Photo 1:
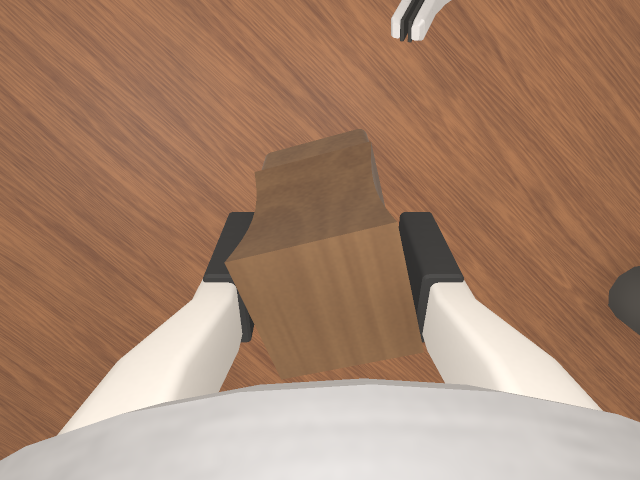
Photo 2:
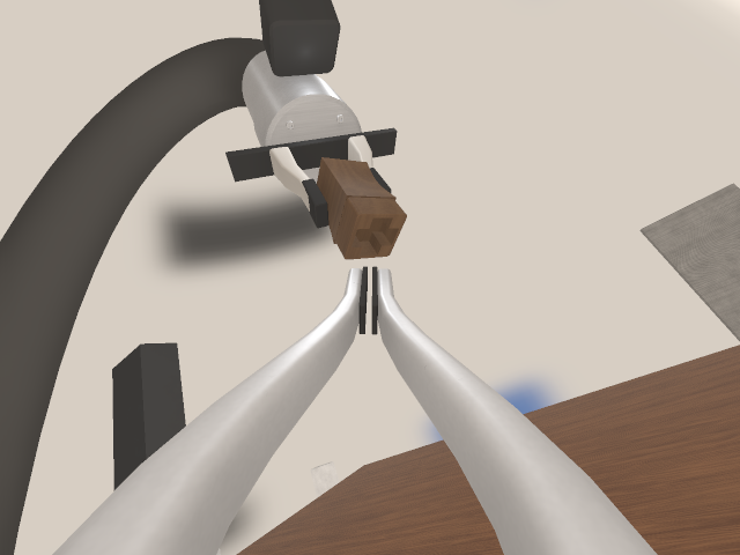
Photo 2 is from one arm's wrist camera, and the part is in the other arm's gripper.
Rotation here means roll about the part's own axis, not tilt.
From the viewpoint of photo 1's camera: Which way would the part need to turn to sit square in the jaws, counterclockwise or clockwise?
clockwise
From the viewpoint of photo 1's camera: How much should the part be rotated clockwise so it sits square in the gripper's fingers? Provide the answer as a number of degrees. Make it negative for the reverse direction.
15
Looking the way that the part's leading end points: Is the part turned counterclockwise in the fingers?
yes
